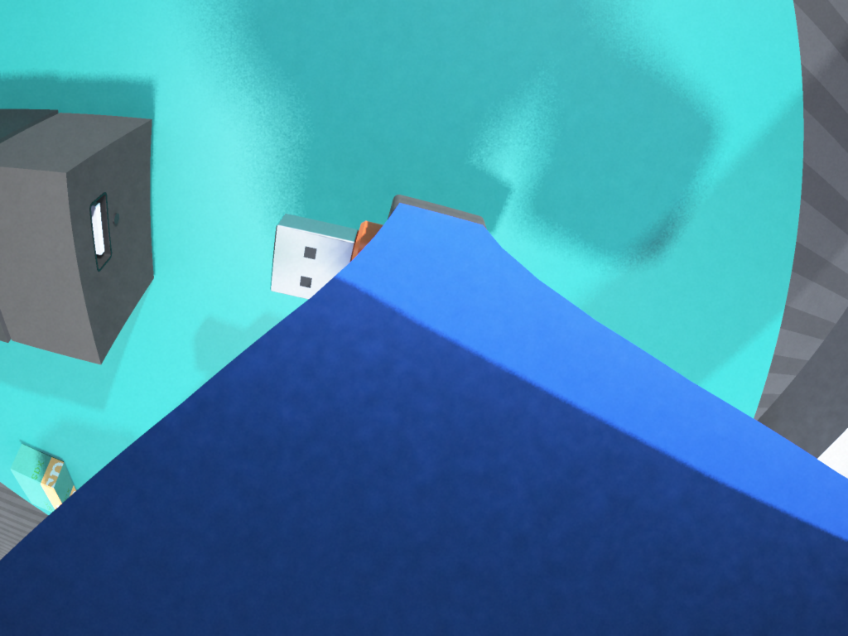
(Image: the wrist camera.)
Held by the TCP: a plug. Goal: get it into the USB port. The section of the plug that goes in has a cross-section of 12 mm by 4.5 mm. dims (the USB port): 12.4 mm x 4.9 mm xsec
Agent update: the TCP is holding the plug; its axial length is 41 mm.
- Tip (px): (276, 252)
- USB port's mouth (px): (101, 232)
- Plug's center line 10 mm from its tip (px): (337, 266)
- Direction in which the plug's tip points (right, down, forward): [-0.96, -0.22, -0.17]
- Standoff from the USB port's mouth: 32.5 mm
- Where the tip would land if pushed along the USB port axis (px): (97, 222)

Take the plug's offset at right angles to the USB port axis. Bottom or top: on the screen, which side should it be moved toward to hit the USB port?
bottom

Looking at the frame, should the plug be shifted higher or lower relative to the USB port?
Lower

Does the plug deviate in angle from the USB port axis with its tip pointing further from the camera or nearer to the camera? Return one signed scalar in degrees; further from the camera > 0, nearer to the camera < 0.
5.1

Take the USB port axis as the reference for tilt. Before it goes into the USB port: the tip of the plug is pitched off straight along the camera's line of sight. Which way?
Away from the lens

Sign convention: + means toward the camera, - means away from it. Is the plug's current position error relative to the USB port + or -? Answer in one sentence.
The error is +.

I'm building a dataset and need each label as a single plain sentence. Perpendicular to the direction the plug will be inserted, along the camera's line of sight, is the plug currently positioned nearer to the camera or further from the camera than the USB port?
It is positioned nearer to the camera.

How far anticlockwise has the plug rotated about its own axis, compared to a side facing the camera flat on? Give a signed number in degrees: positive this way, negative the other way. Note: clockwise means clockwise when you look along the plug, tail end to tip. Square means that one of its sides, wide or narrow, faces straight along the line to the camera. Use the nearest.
32.3
